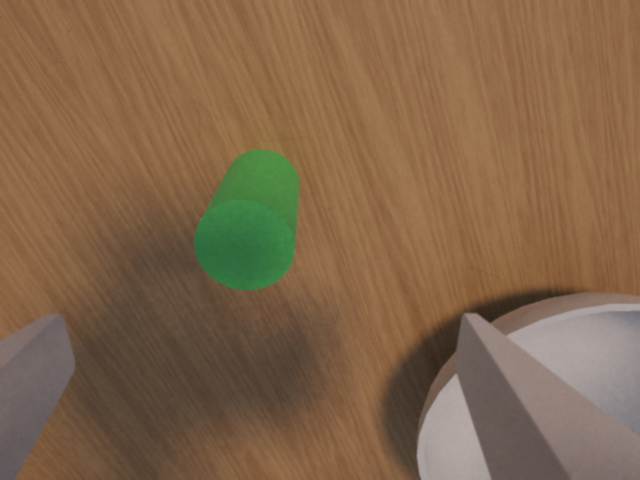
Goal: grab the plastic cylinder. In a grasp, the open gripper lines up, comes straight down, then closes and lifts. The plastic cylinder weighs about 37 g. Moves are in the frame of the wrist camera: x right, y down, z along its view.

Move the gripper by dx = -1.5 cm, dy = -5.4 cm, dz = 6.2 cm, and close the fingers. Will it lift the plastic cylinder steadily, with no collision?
No

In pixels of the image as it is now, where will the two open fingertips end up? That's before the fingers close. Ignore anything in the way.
[121, 144] and [361, 144]

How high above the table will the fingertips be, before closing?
2.4 cm

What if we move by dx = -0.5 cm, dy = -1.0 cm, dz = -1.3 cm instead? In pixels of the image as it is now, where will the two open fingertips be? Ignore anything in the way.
[7, 299] and [453, 299]

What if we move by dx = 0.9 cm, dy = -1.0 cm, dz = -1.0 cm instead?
[88, 298] and [519, 298]
